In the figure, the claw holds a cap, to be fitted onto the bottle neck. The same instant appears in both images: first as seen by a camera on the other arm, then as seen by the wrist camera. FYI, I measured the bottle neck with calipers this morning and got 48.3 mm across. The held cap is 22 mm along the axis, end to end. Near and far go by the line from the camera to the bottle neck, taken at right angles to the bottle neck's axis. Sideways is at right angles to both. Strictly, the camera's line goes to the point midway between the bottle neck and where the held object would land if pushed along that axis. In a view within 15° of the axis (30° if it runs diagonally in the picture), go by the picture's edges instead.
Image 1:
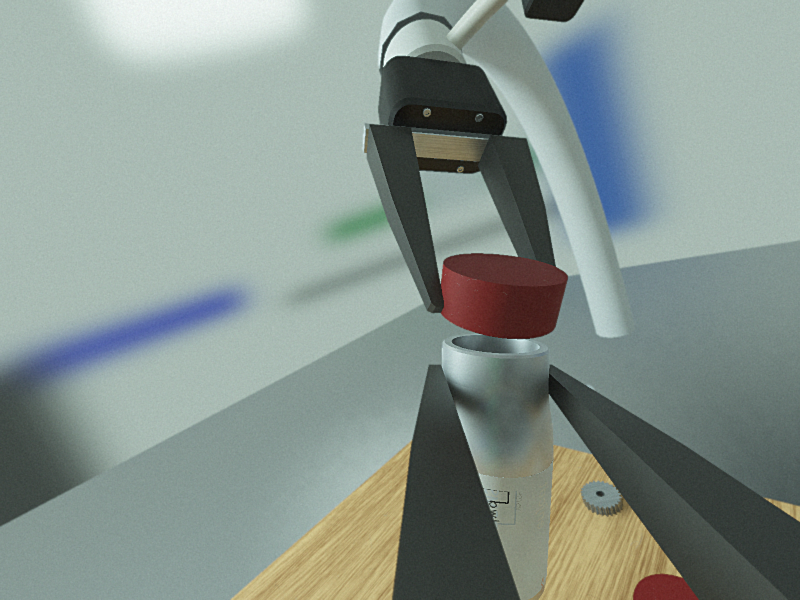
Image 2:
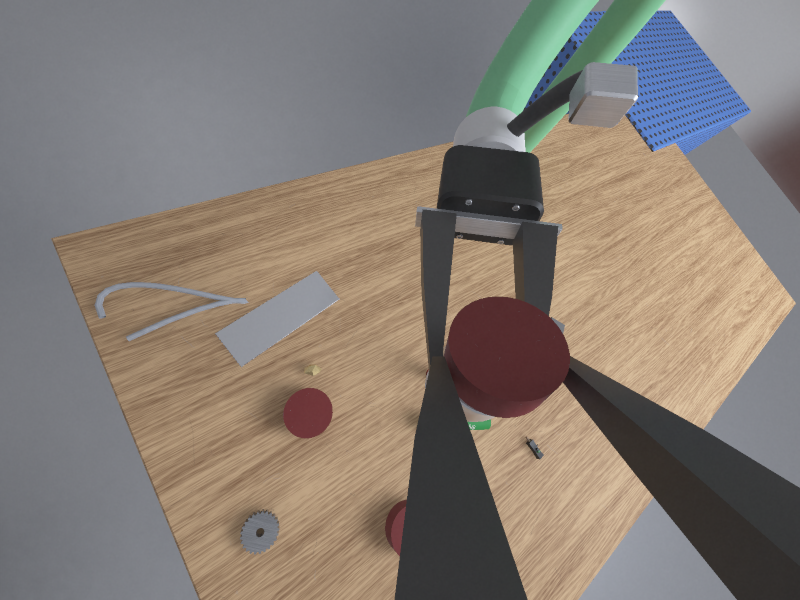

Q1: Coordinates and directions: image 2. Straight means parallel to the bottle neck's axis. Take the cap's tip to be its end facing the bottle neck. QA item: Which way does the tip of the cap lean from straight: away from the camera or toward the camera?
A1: The tip leans 8° toward the camera.
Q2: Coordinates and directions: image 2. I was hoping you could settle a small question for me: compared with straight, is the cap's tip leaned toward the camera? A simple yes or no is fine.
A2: Yes
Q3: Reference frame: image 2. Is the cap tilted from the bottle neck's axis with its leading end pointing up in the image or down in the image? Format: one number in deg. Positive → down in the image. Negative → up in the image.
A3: 14
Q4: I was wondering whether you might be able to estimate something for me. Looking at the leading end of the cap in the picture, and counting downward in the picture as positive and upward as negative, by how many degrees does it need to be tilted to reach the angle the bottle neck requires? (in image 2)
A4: -14°
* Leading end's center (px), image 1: (494, 312)
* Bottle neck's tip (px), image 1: (493, 343)
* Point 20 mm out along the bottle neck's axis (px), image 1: (495, 300)
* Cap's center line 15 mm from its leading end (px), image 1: (499, 282)
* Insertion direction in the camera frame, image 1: [-0.01, 1.00, 0.10]
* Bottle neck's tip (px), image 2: (488, 368)
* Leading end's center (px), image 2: (496, 364)
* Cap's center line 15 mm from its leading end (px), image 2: (503, 350)
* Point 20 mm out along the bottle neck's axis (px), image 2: (498, 363)
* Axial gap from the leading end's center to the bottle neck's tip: 14.4 mm
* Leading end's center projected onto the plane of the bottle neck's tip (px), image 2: (488, 368)
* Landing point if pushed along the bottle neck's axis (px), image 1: (493, 343)
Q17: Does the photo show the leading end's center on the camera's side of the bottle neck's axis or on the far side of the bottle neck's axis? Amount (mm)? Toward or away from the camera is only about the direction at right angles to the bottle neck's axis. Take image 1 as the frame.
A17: 0.2 mm to the camera's side
